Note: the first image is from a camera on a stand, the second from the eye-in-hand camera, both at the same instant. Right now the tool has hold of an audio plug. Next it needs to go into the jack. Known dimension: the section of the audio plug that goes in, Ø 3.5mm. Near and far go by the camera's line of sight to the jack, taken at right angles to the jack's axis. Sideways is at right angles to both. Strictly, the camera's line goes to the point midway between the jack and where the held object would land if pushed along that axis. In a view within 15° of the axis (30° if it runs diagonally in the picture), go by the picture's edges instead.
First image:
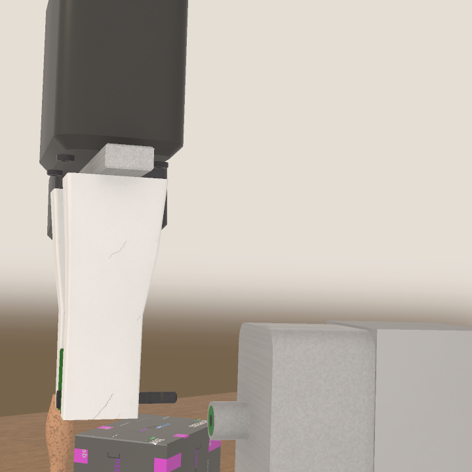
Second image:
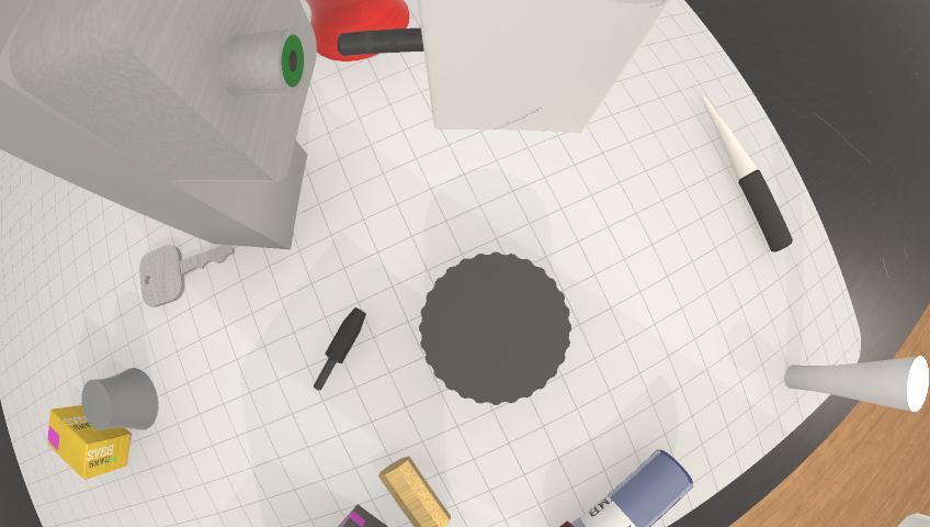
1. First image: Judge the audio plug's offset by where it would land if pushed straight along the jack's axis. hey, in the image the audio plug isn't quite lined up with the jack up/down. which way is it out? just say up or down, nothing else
up
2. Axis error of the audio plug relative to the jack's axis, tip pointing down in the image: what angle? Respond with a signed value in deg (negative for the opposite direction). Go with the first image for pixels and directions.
-0.8
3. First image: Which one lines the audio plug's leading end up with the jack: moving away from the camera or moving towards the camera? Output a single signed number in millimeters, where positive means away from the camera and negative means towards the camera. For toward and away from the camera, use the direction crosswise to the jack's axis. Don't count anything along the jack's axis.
-1
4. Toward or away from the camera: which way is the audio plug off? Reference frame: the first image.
Away from the camera
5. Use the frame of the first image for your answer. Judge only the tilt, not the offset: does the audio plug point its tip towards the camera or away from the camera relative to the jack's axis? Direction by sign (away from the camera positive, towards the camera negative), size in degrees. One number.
4.6
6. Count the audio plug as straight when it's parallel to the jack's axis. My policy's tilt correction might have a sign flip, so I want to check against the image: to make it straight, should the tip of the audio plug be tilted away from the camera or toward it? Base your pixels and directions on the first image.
The tip should be tilted toward the camera.
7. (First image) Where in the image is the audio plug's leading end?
[176, 397]
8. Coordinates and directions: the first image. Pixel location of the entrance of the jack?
[211, 420]
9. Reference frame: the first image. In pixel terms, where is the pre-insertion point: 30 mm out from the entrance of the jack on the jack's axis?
[110, 421]
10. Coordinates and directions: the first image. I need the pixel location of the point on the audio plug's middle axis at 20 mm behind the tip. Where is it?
[109, 398]
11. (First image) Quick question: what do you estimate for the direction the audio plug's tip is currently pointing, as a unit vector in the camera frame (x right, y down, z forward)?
[0.95, 0.04, 0.30]
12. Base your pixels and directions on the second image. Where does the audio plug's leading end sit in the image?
[339, 44]
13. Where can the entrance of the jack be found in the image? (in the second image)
[293, 60]
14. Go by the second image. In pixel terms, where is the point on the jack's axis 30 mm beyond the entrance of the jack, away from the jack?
[474, 61]
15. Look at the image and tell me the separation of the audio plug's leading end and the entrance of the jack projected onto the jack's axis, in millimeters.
10
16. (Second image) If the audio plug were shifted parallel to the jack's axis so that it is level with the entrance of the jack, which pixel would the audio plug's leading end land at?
[275, 48]
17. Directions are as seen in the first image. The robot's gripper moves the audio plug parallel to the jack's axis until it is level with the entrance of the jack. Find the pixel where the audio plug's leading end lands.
[210, 397]
